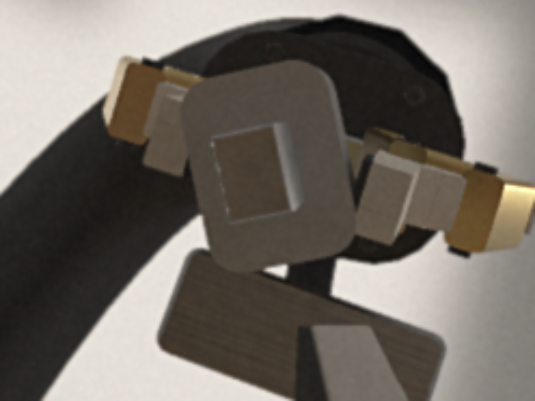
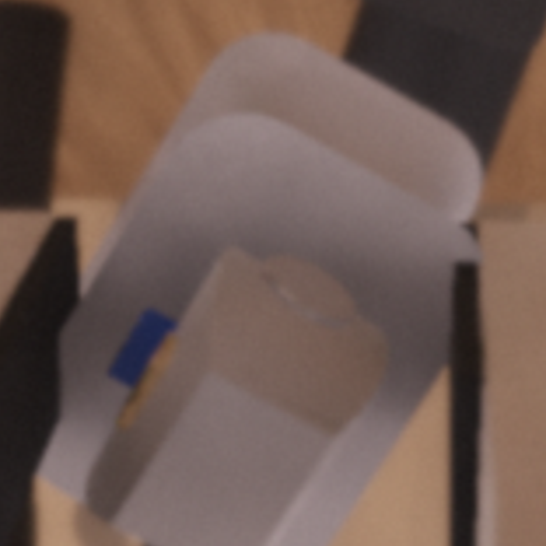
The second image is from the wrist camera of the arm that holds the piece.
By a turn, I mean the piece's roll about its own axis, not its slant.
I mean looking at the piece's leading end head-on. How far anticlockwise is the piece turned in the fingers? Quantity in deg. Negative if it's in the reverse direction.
+30

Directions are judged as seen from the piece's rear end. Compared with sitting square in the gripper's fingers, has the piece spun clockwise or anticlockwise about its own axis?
Clockwise

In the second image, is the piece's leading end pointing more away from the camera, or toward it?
Away

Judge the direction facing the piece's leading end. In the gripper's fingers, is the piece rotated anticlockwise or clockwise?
Anticlockwise

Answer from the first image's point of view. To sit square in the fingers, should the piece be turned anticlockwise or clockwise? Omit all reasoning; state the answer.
Clockwise
